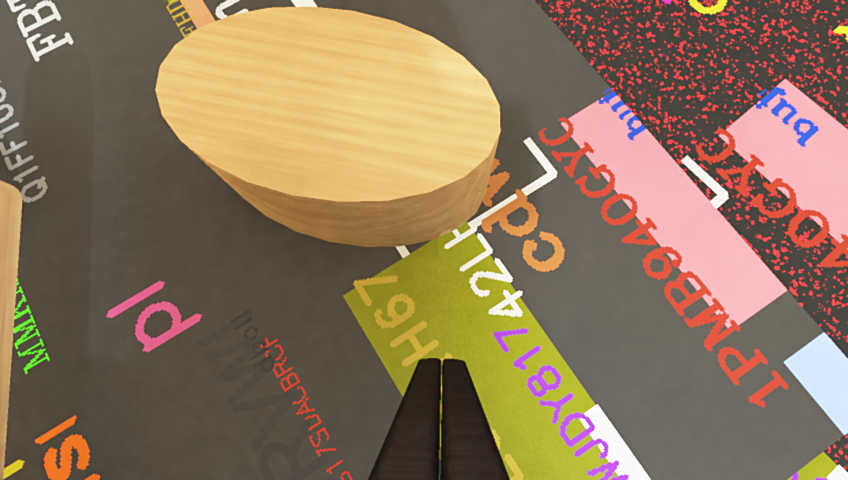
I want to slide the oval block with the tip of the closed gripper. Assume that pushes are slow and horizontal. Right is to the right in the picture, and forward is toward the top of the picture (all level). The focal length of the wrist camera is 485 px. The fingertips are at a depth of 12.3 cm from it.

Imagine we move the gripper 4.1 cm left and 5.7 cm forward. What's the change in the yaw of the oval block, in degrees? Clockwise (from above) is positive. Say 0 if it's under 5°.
17

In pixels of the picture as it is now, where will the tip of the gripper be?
(296, 163)

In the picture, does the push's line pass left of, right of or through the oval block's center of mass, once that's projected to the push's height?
Left of it

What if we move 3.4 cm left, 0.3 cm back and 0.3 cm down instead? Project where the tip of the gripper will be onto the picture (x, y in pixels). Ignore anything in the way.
(313, 378)

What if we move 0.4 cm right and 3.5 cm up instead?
(461, 360)

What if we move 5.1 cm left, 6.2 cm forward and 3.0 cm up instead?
(221, 87)
